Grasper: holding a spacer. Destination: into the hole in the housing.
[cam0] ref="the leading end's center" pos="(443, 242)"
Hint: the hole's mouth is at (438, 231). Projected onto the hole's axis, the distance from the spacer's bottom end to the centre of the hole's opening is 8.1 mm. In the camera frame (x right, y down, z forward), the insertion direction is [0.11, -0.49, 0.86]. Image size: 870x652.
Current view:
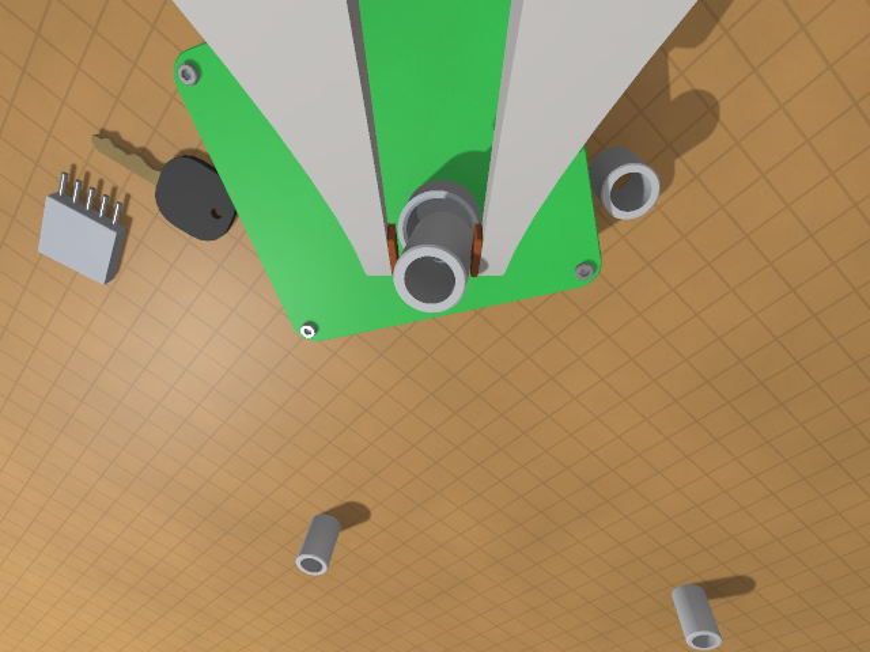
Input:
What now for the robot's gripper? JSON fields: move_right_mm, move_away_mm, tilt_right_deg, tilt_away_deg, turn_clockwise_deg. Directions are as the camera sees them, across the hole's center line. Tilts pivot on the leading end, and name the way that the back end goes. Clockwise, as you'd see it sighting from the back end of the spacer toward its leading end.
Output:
{"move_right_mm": -2.2, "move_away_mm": 0.4, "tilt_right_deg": 2, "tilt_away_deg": 0, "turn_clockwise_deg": 0}
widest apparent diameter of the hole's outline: 65 px
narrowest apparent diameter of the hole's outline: 62 px
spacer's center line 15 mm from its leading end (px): (435, 264)
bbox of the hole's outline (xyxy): [406, 199, 470, 261]
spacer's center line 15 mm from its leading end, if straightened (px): (437, 265)
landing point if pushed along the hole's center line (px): (446, 232)
